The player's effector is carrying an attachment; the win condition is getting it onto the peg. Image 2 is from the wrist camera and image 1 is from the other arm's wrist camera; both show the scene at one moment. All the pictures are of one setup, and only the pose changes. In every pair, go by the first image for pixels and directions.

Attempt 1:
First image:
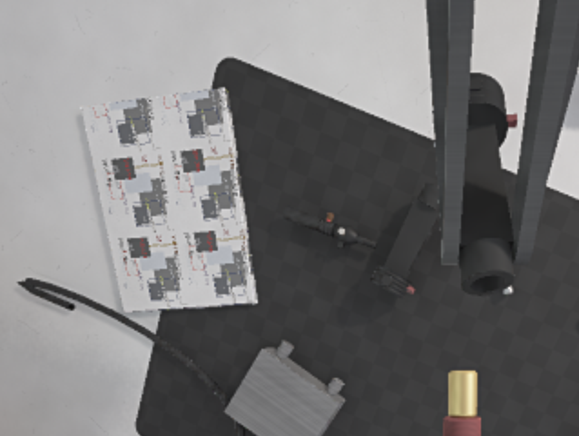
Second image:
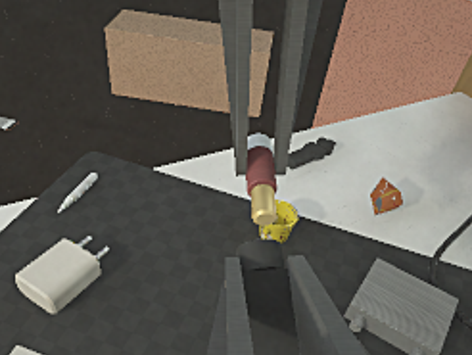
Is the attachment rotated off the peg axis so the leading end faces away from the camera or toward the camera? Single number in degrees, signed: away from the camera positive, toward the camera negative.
-14

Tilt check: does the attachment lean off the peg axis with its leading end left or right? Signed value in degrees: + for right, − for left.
7

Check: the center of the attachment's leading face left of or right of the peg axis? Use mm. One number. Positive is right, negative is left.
8.6

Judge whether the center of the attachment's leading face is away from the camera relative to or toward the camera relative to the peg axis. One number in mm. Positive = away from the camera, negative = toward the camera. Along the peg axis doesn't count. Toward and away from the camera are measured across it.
-16.8
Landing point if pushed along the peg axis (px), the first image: (486, 369)

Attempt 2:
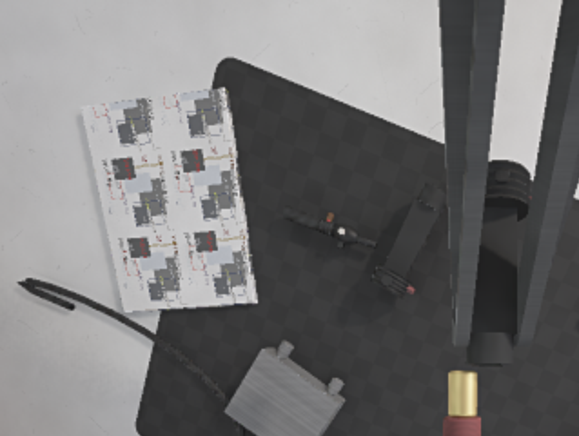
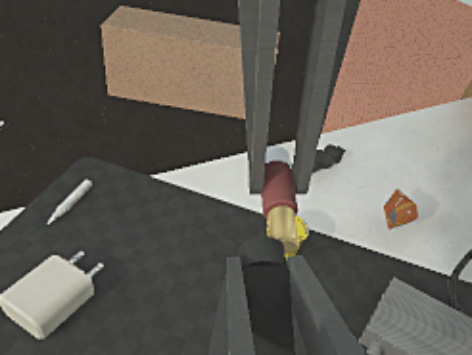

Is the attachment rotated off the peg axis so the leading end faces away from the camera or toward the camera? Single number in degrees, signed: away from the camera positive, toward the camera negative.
-1

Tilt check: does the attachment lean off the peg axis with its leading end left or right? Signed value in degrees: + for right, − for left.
-1

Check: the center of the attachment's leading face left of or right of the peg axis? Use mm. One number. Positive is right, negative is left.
10.0

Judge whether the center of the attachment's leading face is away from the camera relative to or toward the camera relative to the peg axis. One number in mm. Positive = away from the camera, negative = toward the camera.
-0.7
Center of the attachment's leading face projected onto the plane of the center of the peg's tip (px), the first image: (489, 370)

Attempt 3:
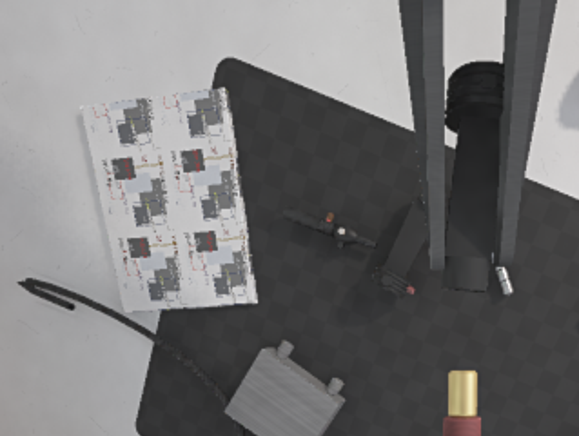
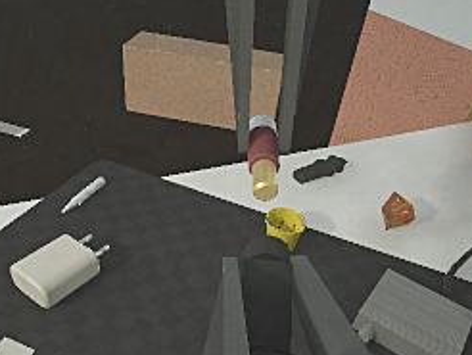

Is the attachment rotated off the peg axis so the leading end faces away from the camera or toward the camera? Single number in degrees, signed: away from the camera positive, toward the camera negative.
9

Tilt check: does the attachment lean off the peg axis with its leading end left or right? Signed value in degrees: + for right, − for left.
-6

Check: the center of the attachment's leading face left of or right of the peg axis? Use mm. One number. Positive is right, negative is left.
-0.1

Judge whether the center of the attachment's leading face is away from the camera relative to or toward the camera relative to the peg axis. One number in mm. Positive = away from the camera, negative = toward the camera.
3.9
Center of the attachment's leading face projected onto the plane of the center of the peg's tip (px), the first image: (462, 370)

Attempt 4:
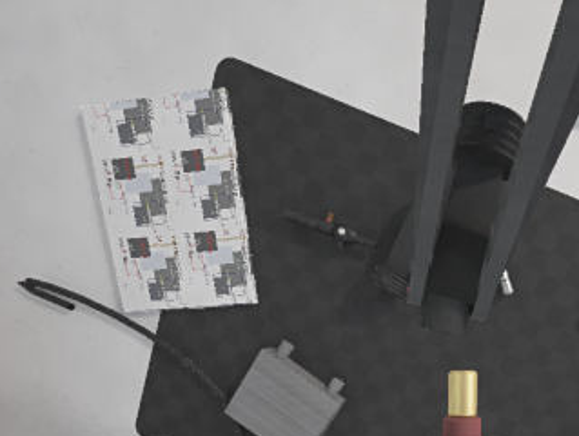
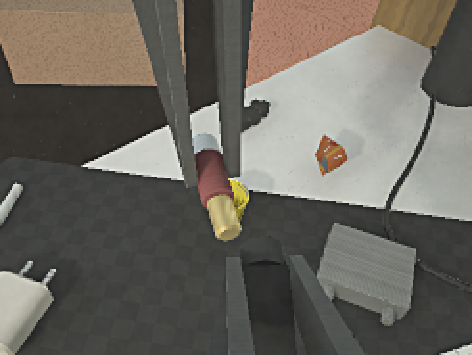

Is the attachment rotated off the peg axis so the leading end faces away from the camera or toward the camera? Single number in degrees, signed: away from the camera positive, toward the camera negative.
6

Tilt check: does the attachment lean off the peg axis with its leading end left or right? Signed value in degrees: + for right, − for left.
-14

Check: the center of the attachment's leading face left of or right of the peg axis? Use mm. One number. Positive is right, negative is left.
-8.4

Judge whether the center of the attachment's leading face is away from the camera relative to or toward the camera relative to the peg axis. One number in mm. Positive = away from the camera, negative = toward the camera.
-8.5
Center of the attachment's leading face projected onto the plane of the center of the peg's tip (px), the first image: (440, 370)

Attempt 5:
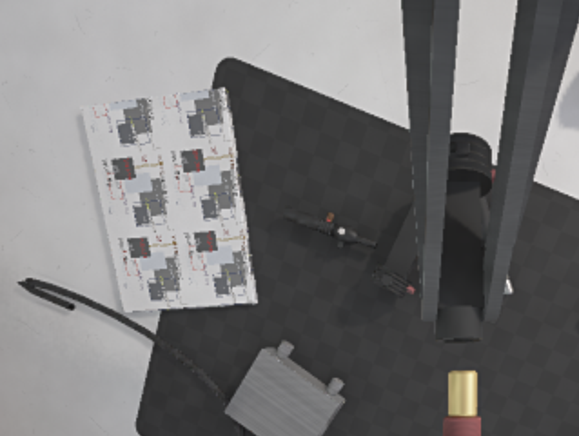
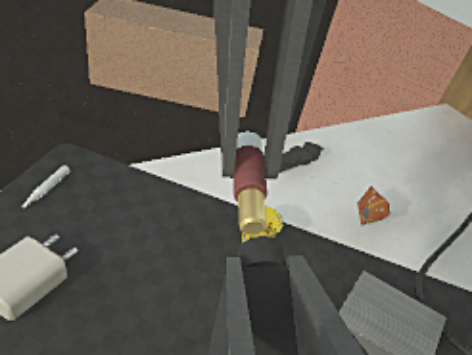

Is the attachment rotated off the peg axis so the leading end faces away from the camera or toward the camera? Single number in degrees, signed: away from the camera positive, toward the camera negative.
-2

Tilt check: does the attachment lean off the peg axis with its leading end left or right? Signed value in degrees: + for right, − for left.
1

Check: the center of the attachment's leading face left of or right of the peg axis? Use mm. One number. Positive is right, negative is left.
-1.8

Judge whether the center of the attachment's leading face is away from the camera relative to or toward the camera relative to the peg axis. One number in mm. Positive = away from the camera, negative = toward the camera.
-1.5
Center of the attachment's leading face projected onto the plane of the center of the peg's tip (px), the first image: (458, 370)

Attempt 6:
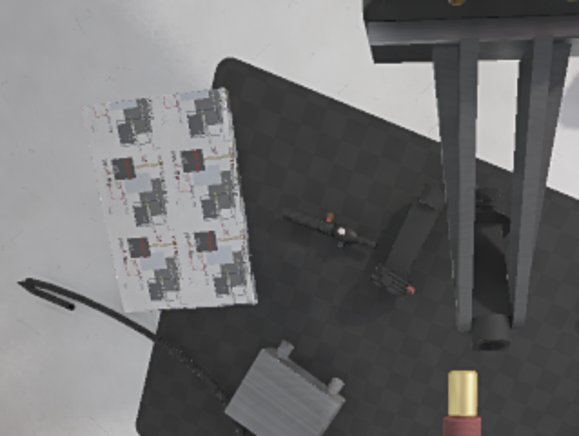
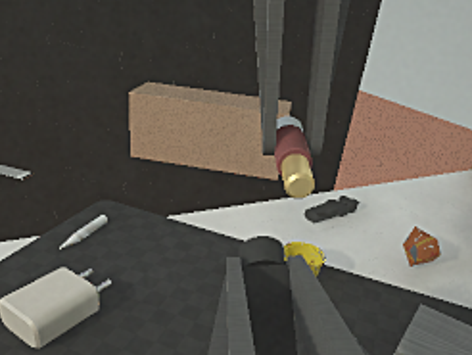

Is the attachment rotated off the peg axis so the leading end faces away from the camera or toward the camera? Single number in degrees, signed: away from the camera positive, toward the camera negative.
-15

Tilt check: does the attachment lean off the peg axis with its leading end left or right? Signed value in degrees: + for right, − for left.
4

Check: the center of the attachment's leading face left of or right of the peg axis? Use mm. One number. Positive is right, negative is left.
11.2

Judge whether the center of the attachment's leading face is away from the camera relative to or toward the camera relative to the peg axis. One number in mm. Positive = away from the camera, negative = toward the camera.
23.4
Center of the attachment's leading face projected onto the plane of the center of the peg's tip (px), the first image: (490, 370)
